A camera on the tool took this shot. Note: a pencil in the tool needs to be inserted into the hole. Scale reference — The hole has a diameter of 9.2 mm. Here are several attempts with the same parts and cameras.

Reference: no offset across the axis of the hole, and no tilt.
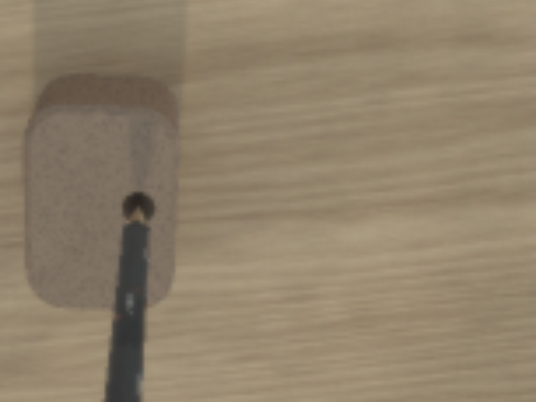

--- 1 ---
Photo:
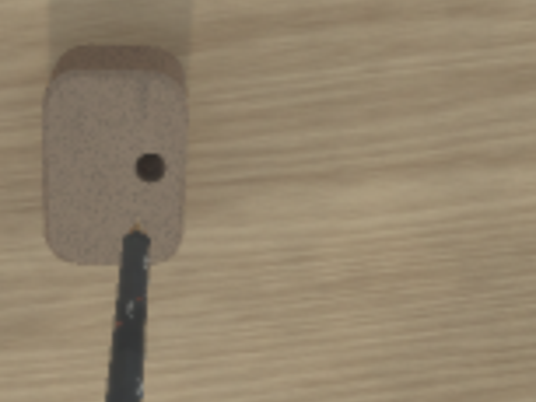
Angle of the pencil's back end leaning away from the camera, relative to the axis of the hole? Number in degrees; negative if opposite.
-1

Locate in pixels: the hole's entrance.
(150, 168)
